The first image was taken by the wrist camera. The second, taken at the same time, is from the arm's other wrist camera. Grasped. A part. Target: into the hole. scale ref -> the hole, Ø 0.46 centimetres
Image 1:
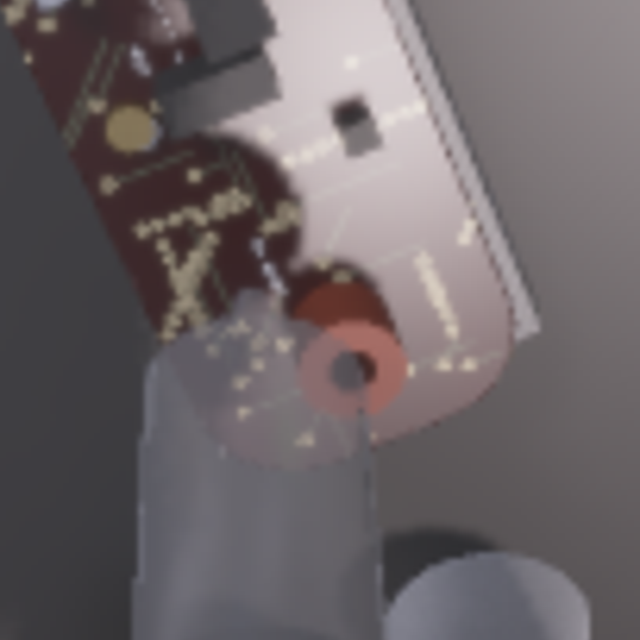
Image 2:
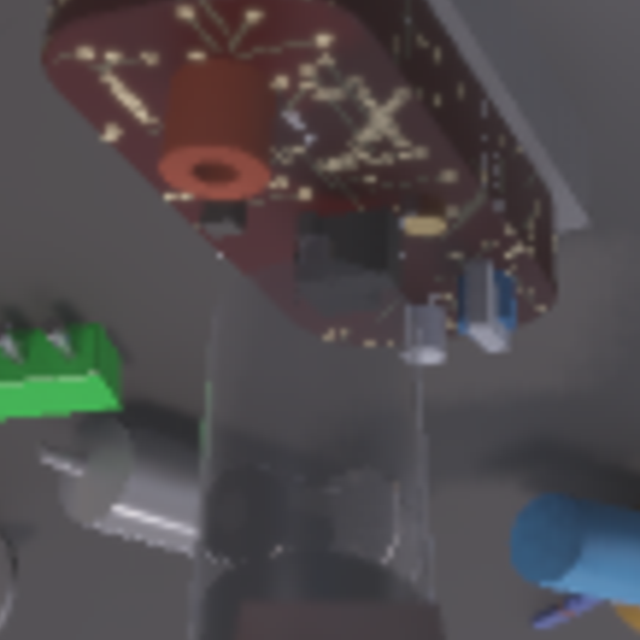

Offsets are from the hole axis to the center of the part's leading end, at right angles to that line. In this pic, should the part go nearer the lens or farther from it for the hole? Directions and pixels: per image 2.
Nearer
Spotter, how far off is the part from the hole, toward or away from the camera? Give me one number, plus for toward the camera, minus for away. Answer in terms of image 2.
-8 mm
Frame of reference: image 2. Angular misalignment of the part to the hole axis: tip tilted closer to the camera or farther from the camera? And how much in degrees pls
Farther, 19.5°
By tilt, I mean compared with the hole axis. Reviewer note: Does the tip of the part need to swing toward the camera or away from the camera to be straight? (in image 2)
The tip needs to swing 19.5° toward the camera.
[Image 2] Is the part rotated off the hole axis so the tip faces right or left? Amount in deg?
Left, 1.0°
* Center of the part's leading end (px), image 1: (253, 299)
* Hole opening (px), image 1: (352, 371)
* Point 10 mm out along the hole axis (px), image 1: (364, 420)
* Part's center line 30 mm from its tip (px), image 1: (258, 559)
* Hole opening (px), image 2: (214, 173)
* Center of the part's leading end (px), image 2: (315, 245)
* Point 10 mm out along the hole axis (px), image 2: (205, 268)
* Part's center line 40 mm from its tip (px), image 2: (312, 584)
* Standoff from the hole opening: 3 mm
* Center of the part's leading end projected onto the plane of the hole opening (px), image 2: (317, 222)
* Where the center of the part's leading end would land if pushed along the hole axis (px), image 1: (251, 288)
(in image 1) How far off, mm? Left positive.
8 mm
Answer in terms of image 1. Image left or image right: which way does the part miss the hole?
Image left
